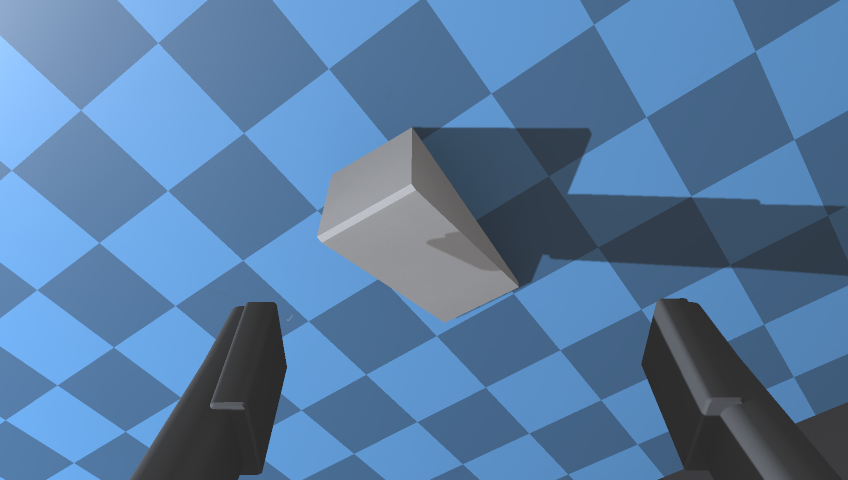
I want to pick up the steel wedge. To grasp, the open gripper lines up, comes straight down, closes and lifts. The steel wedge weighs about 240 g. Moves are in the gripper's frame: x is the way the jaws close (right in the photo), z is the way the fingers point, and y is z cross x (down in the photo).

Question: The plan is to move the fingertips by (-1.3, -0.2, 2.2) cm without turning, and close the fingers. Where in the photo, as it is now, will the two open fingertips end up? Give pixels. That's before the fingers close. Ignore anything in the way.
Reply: (244, 272) and (572, 269)

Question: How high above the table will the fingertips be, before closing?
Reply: 3.1 cm

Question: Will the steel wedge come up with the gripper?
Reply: No

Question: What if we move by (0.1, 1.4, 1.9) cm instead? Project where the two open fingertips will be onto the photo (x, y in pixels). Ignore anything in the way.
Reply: (306, 329) and (620, 327)

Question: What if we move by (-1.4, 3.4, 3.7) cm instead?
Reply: (272, 340) and (546, 338)

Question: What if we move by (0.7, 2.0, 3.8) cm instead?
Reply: (336, 298) and (618, 295)
